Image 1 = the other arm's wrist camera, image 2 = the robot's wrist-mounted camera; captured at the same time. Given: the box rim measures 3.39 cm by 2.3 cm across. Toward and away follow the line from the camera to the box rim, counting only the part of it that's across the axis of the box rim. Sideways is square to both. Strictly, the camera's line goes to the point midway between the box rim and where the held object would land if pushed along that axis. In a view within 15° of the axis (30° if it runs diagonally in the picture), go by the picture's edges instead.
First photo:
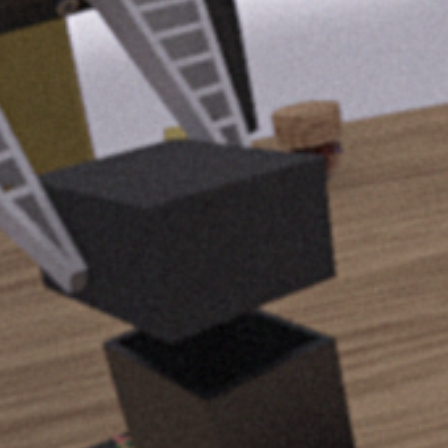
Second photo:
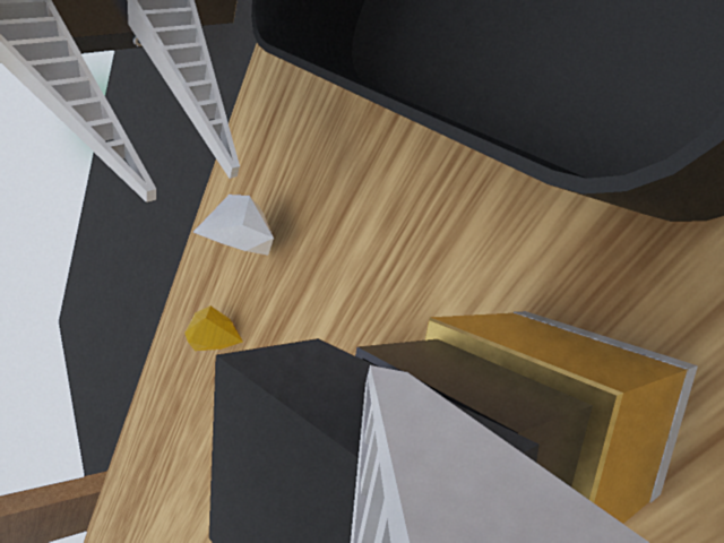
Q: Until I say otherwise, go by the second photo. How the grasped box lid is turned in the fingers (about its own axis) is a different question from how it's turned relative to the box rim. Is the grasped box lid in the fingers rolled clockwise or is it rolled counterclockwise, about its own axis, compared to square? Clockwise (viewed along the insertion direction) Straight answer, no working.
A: counterclockwise
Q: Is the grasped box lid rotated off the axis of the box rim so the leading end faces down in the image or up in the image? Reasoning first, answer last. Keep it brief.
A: Leading end at (394, 476)
10 mm back along its center line: (339, 501)
If it were straight, that would be at (340, 496)
The difference has a component of 4.5 px down in the image
At about 8.46 px/mm, that's 4.5 / 8.46 = 0.5 mm
Its tail end leans asin(0.5 / 10) = 3° that way, so its leading end points up in the image
So: up
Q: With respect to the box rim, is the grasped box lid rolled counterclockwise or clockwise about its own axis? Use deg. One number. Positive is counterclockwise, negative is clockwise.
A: 3
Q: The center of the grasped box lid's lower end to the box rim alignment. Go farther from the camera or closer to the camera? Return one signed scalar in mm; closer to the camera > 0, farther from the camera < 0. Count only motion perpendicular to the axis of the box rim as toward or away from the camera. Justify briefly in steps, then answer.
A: The second photo: leading end at (394, 476), box rim at (410, 449)
The first photo: leading end at (181, 283), box rim at (211, 340)
Let g be the gap along the axis, d the offset away from the second photo's camera, and s the offset downward in the second photo
s ≈ 2.9 mm
In the second photo it looks 3.4 mm out along the axis: 0.71 g + 0.7 d - 0.02 s = 3.4
In the first photo it looks 9.7 mm out along the axis: 0.92 g - 0.15 d + 0.37 s = 9.7
Solving: g = 8.7 mm, d = -3.9 mm
So: -3.9
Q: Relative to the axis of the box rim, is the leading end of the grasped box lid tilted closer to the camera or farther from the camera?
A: closer
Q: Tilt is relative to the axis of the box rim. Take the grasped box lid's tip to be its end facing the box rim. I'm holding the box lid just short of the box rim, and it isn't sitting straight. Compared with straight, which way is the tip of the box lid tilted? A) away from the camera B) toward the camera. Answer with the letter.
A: B
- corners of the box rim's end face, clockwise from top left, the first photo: (101, 342), (215, 291), (335, 337), (207, 402)
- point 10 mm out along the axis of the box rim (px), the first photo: (197, 280)
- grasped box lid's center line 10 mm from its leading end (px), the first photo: (171, 221)
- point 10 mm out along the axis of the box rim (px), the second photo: (365, 463)
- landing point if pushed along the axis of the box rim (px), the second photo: (434, 462)
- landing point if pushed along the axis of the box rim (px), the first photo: (193, 333)
